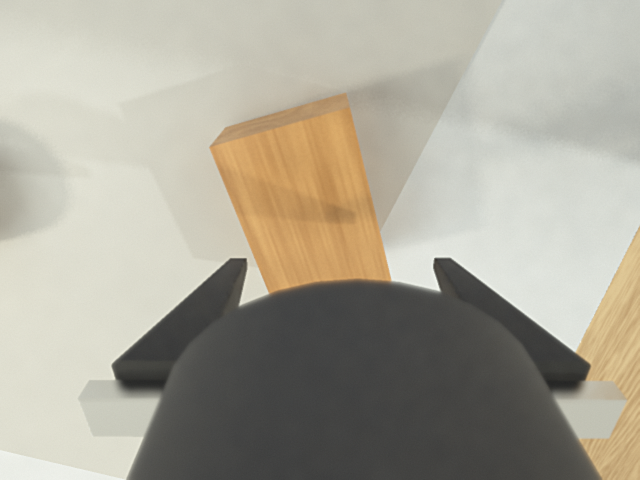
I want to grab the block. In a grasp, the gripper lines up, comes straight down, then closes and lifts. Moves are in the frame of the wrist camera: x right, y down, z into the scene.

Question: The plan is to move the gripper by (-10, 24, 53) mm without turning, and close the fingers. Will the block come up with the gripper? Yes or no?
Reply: No

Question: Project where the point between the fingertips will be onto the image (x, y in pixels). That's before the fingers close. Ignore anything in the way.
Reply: (313, 307)

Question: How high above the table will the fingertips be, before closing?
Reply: 14 mm
